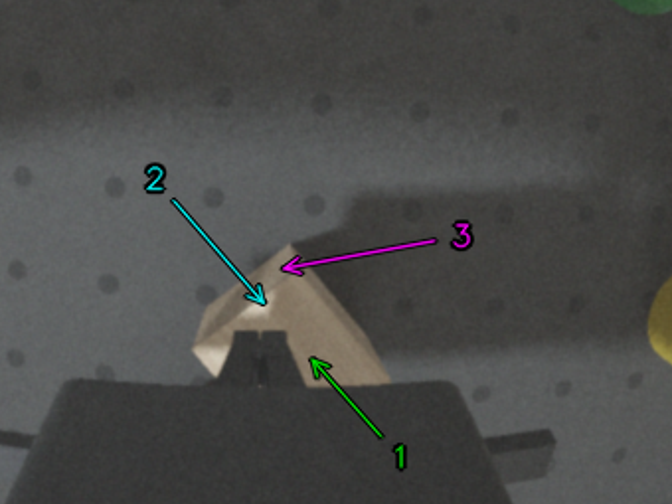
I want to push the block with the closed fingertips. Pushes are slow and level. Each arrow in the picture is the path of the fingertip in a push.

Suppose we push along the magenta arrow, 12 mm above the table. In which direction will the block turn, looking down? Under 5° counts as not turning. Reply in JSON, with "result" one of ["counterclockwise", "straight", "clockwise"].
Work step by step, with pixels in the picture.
The push goes from [434, 240] to [284, 268].
In the picture, it goes mostly left.
The center of mass is at [289, 342]. Projected to the push's height, it's at [287, 331].
The push's line passes above the center of mass.
Pushing left, above the center of mass, turns it counterclockwise.
Answer: {"result": "counterclockwise"}
